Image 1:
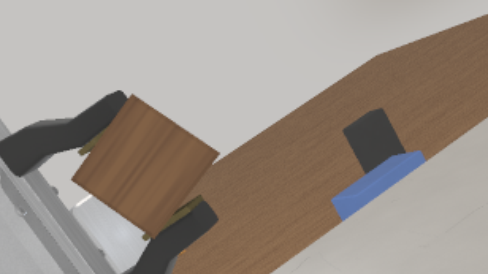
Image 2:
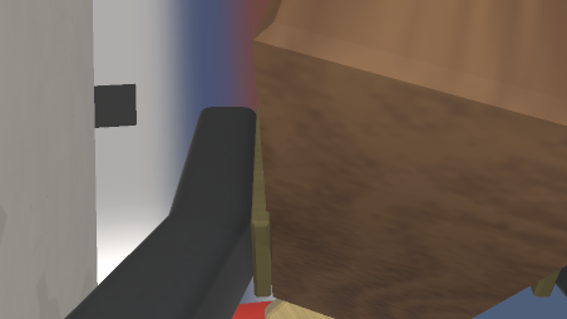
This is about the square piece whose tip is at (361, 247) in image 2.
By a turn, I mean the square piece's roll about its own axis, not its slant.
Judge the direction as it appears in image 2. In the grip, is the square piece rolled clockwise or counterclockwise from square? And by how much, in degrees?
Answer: 18 degrees clockwise

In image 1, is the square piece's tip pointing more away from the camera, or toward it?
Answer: toward
